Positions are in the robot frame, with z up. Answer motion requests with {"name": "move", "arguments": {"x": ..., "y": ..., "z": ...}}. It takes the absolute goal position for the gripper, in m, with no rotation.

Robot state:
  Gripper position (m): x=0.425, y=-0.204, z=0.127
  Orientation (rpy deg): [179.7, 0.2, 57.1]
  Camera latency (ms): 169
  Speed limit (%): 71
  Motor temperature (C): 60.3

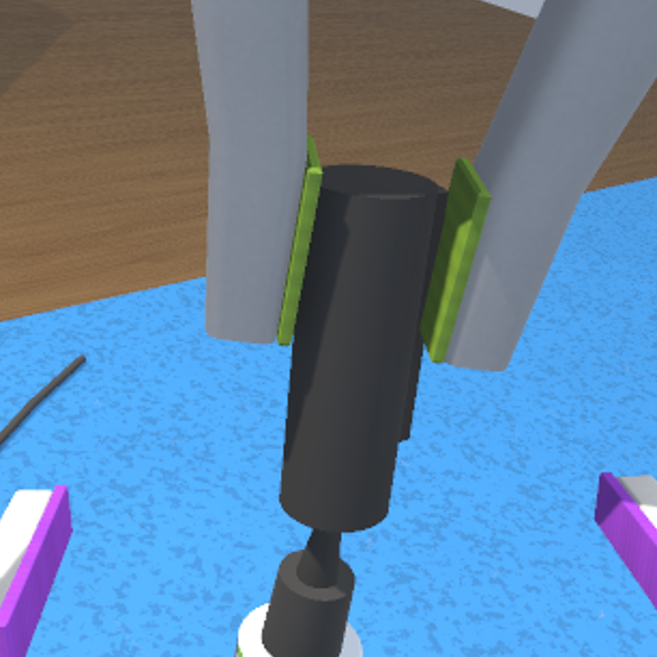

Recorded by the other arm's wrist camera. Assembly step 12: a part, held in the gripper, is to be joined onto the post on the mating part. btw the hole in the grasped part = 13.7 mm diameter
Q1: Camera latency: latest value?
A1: 169 ms

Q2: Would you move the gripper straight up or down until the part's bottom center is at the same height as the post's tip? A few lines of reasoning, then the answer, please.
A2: Now at x=0.425, y=-0.204, z=0.127
Move by x=0.000, y=0.000, z=-0.004
x: 0.425 + 0.000 = 0.425
y: -0.204 + 0.000 = -0.204
z: 0.127 - 0.004 = 0.123
So: {"name": "move", "arguments": {"x": 0.425, "y": -0.204, "z": 0.123}}

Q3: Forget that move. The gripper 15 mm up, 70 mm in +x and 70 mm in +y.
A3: {"name": "move", "arguments": {"x": 0.495, "y": -0.134, "z": 0.142}}
